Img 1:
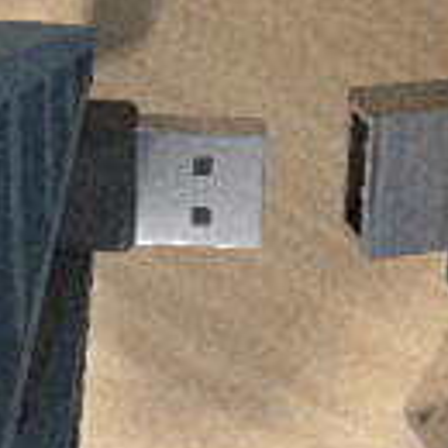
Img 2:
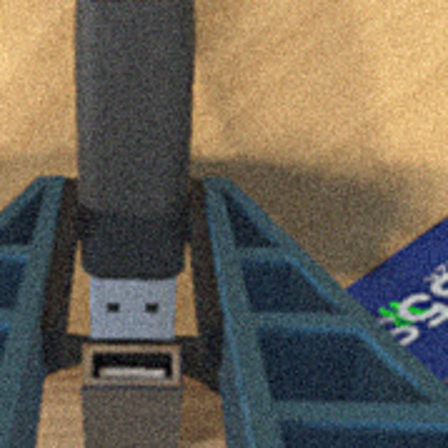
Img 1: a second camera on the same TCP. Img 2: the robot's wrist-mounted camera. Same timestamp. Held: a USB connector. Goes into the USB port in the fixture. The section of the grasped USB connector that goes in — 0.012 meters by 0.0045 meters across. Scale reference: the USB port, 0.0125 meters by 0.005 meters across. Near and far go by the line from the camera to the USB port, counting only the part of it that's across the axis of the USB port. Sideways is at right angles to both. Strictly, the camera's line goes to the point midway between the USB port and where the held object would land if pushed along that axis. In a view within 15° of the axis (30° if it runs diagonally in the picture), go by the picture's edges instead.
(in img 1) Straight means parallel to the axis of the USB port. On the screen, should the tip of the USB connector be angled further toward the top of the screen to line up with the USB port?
Yes

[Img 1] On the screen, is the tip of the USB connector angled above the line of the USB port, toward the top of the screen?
No

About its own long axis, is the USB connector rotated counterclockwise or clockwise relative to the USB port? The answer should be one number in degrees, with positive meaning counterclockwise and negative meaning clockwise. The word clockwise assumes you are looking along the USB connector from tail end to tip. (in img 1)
0

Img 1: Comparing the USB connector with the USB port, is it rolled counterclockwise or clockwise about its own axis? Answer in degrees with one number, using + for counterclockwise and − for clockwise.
0

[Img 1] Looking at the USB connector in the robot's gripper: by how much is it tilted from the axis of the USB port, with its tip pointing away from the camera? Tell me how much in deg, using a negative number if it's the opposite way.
-12

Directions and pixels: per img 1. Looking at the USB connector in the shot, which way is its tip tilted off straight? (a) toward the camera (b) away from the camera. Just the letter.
a

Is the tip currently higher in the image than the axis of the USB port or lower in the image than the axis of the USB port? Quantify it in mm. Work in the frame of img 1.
0 mm

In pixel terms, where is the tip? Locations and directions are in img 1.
[263, 183]

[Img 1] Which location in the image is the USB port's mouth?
[356, 174]

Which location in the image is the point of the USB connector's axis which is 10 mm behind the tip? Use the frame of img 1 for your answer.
[156, 179]

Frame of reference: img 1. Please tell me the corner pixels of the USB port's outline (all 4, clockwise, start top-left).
[351, 106], [370, 125], [361, 241], [343, 219]

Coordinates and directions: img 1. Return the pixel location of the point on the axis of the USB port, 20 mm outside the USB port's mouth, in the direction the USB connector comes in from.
[150, 190]

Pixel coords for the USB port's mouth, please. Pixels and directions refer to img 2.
[132, 365]

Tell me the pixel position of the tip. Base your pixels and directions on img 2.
[132, 329]

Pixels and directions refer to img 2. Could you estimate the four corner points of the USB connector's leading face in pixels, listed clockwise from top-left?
[91, 318], [173, 319], [174, 339], [90, 338]

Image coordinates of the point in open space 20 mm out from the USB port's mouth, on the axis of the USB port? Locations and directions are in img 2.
[132, 282]

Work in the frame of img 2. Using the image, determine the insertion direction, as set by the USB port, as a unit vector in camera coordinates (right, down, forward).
[0.01, 0.72, 0.69]

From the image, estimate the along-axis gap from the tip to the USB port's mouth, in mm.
9

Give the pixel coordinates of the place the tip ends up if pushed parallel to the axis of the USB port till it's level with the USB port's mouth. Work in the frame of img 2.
[132, 365]

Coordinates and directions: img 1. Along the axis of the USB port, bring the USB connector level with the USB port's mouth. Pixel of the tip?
[356, 174]
